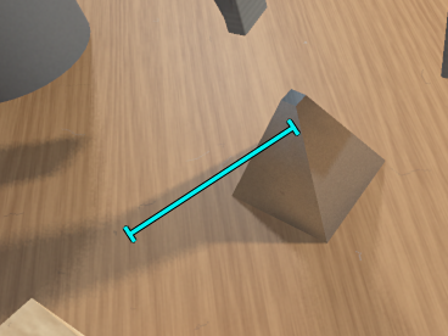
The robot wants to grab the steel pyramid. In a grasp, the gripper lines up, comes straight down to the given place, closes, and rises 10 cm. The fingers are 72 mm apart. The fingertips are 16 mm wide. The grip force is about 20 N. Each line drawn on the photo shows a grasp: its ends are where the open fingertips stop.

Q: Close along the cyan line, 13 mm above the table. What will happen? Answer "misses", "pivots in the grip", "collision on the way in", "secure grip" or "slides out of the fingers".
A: collision on the way in
